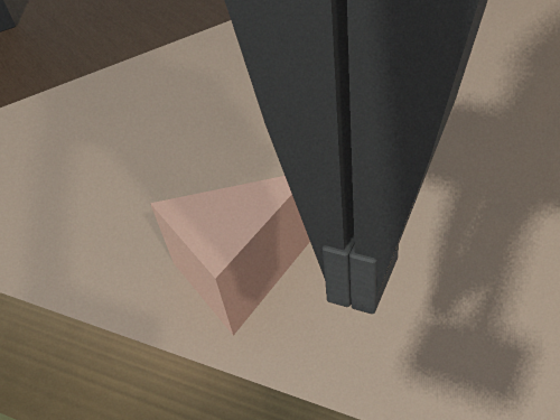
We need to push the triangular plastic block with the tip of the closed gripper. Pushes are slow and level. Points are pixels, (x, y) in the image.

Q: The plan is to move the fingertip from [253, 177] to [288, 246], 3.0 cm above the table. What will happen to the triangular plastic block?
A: It slides, and turns clockwise by about 65° (seen from above).
